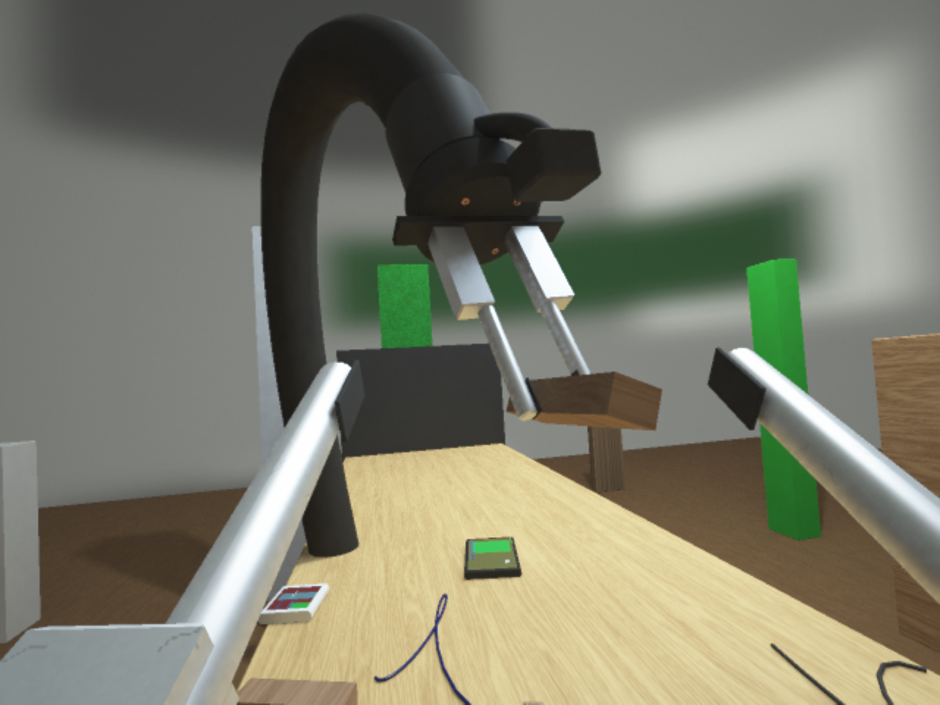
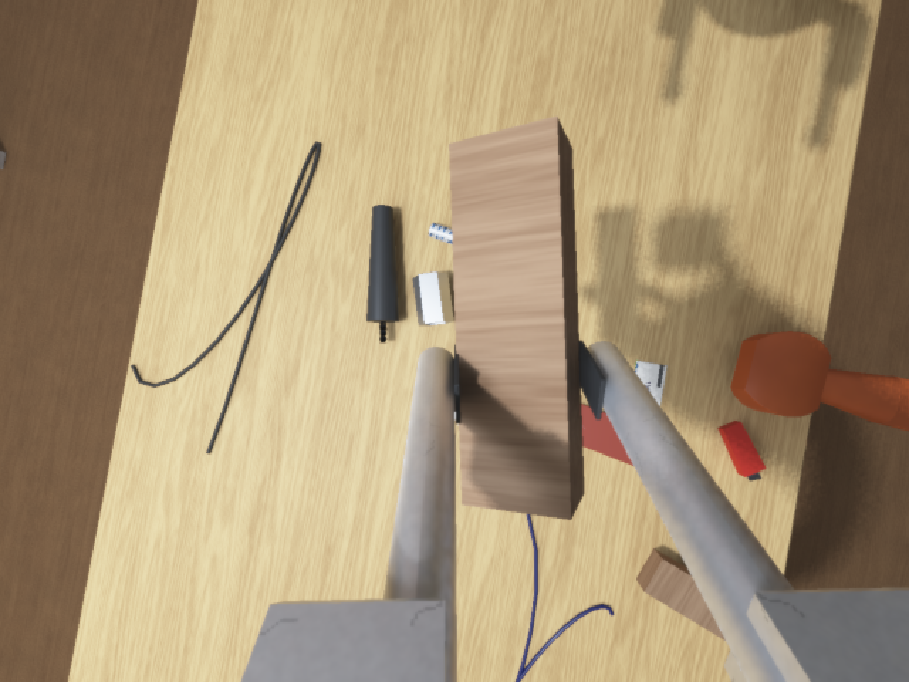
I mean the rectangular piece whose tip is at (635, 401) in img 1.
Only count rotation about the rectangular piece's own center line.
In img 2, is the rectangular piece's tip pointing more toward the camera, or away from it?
Away
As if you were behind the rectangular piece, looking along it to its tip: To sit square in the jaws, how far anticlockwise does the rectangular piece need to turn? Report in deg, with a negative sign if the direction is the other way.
-25
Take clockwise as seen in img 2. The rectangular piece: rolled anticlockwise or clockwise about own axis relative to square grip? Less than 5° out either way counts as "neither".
Anticlockwise
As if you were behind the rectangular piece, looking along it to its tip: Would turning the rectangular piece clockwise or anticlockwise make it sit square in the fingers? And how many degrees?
25° clockwise
